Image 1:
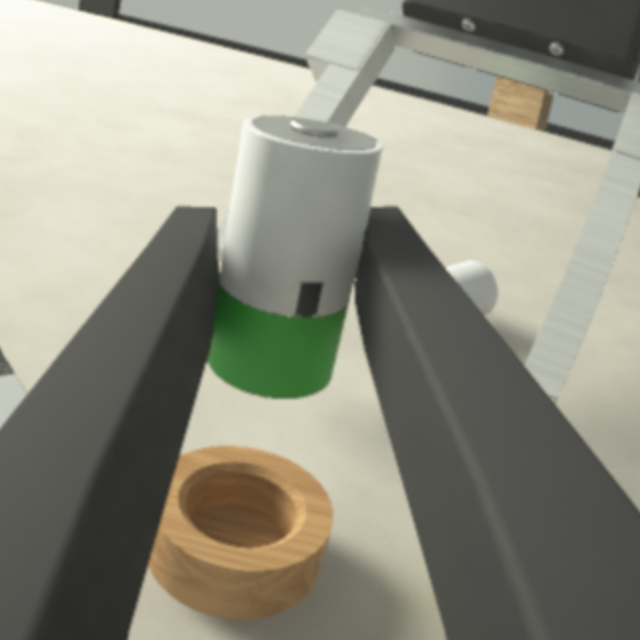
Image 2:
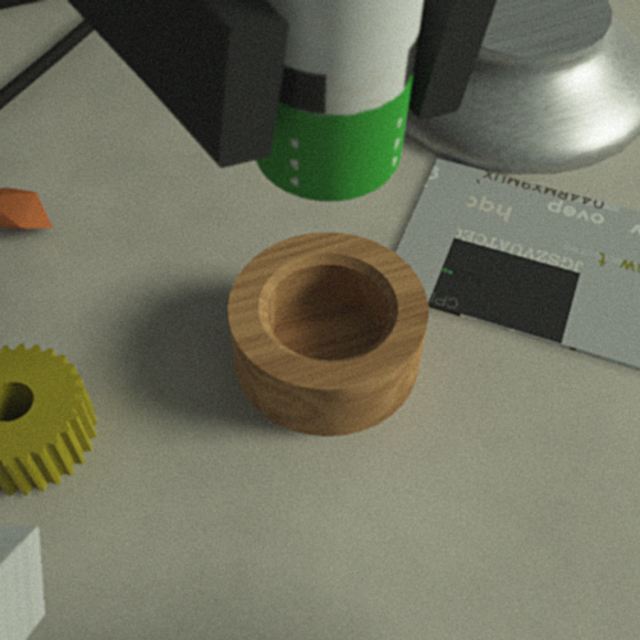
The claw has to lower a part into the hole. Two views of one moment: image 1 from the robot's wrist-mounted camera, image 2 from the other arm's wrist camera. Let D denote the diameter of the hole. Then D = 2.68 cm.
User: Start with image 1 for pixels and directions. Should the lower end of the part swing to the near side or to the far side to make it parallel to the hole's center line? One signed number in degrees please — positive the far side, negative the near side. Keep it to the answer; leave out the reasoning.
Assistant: 2
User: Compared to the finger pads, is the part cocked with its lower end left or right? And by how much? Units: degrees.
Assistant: left, 10°
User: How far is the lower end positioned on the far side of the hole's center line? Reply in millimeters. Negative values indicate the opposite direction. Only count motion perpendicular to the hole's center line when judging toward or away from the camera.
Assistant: -1.6
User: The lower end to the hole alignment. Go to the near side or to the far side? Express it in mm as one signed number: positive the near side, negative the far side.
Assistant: -1.6
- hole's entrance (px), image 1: [242, 502]
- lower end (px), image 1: [269, 365]
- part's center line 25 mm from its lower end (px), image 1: [290, 256]
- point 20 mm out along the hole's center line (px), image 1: [254, 441]
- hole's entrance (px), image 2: [328, 305]
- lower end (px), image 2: [327, 148]
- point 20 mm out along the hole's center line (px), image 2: [330, 241]
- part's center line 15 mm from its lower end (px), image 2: [330, 77]
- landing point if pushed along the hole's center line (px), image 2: [324, 300]
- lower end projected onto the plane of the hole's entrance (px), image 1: [242, 507]
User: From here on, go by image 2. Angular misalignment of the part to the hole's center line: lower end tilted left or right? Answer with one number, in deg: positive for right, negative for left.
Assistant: -1
